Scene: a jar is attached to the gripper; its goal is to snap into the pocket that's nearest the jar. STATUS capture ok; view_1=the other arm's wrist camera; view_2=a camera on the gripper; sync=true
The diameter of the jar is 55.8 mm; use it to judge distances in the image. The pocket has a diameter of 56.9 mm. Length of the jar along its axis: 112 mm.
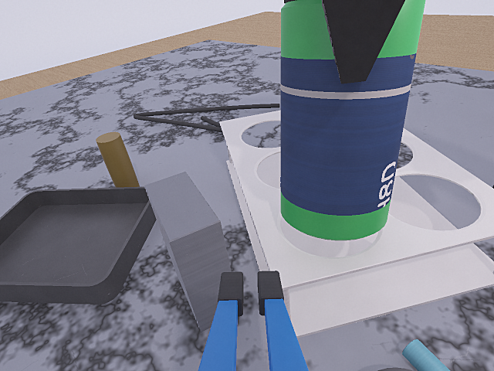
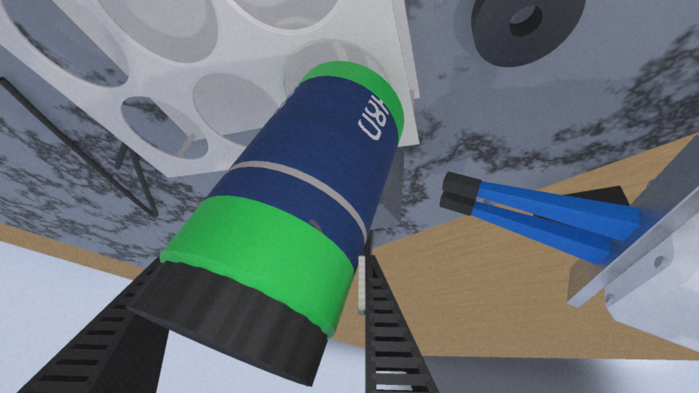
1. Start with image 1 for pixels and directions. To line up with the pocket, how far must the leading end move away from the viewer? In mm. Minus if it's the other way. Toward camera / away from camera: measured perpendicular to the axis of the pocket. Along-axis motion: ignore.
10.0
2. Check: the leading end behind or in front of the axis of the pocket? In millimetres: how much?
in front, 10.0 mm
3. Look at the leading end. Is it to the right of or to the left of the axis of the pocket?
right
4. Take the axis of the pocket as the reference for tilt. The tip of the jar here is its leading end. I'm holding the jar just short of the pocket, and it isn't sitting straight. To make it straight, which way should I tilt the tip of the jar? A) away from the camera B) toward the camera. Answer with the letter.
A
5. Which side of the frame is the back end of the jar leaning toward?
Right
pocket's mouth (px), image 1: (328, 220)
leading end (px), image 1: (331, 212)
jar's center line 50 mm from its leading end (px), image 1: (339, 121)
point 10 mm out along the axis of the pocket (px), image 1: (328, 206)
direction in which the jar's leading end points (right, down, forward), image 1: [0.04, 0.90, 0.44]
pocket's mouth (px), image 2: (335, 96)
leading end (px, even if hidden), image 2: (350, 114)
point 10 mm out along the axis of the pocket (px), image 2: (331, 108)
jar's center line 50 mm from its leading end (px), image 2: (311, 186)
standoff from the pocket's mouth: 14.1 mm
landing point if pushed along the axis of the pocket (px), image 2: (353, 97)
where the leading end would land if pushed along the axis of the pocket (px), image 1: (330, 231)
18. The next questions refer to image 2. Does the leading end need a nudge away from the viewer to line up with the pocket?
yes
